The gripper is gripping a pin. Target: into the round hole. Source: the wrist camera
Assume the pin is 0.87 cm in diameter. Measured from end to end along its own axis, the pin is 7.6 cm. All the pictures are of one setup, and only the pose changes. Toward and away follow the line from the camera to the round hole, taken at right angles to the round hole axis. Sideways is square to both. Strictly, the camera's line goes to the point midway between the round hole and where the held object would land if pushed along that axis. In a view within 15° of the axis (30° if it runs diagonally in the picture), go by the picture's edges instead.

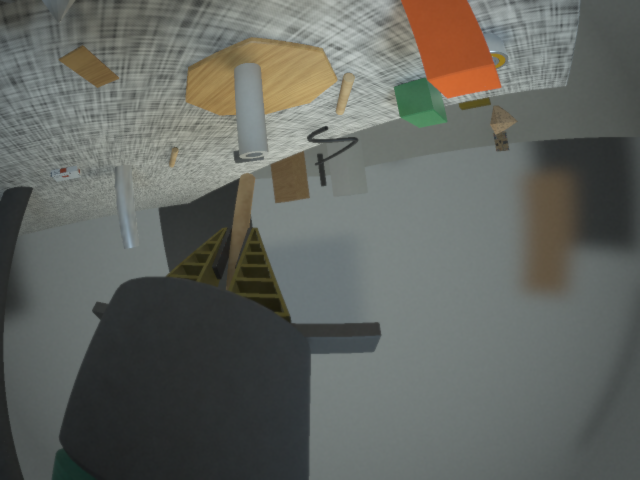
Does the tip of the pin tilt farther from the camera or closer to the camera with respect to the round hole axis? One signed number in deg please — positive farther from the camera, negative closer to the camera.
25
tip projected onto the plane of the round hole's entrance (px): (245, 154)

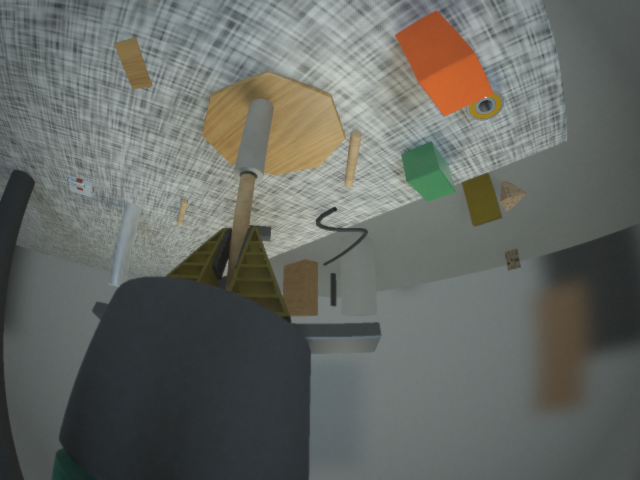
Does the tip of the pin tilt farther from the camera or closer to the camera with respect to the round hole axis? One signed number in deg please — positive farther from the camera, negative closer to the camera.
0
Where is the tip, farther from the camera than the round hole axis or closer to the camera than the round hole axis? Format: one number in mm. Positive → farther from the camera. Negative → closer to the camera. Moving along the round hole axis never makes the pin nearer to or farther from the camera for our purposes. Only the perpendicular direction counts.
0.1
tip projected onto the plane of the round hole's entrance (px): (248, 176)

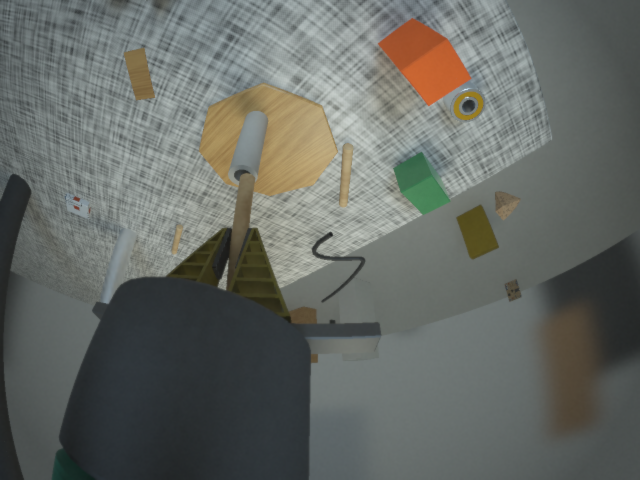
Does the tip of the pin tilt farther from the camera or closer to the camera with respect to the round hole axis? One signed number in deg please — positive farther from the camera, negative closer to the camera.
-11
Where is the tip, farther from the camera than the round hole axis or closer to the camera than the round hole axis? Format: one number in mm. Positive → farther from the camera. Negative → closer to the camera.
-1.6
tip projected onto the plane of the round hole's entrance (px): (248, 175)

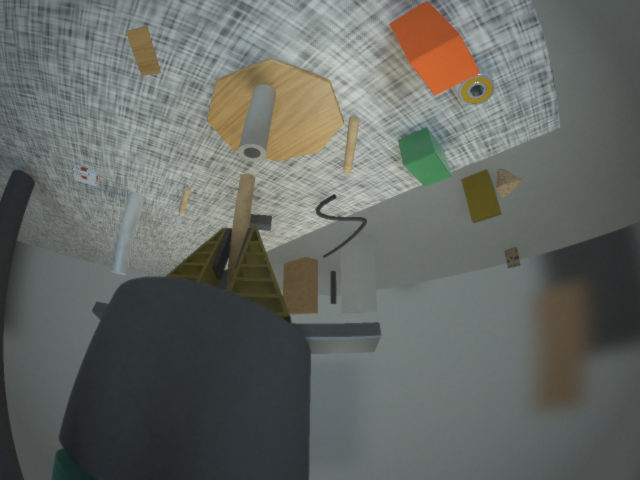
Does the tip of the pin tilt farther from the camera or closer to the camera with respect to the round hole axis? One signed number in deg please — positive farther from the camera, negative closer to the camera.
0
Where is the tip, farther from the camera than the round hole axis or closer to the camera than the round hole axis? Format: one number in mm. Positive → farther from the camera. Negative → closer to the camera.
0.0
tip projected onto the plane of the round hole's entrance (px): (252, 153)

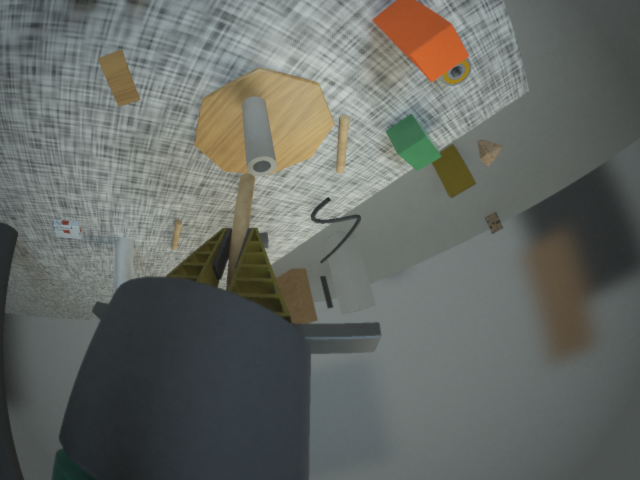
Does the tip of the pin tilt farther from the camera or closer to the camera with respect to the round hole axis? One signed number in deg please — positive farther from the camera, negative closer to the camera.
-3
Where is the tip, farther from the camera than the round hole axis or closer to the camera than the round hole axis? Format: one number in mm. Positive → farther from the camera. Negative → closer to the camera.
1.8
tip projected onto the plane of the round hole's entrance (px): (247, 170)

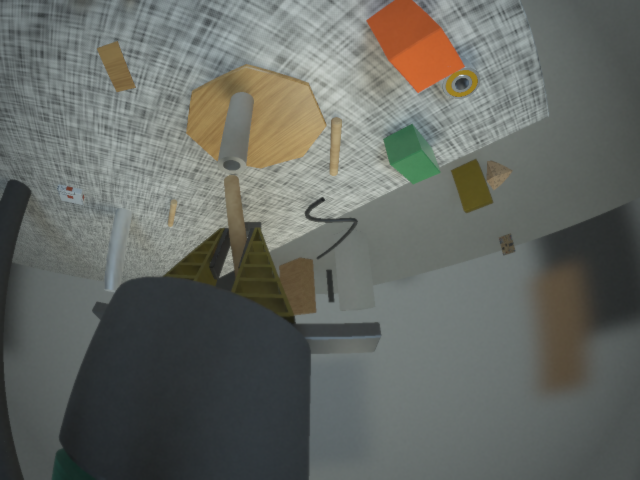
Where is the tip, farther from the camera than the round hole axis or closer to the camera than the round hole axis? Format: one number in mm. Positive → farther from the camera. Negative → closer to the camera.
1.5
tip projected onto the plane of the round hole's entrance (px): (232, 167)

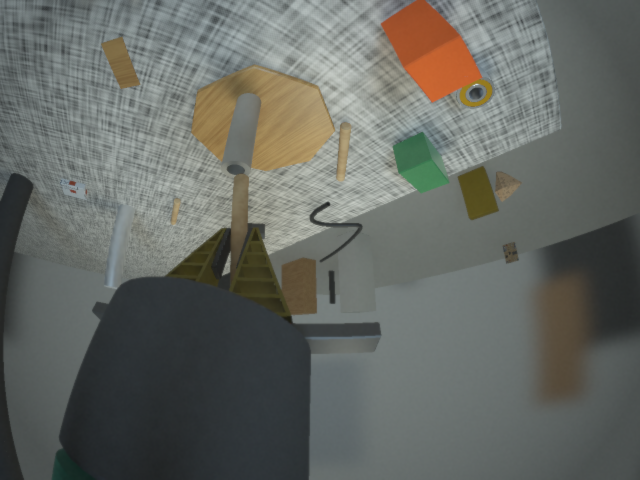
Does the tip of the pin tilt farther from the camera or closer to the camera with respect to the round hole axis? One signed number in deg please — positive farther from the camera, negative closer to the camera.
1
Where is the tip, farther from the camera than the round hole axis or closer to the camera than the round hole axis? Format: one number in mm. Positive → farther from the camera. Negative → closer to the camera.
2.9
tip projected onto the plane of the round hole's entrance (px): (242, 173)

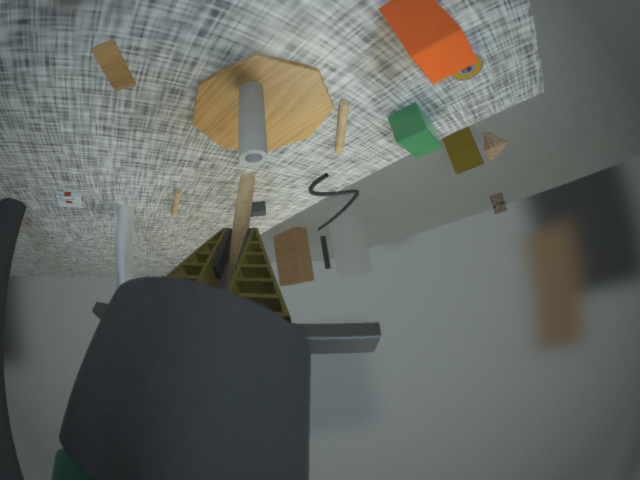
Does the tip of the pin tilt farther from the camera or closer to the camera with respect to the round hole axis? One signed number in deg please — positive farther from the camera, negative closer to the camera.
6
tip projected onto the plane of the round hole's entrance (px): (247, 159)
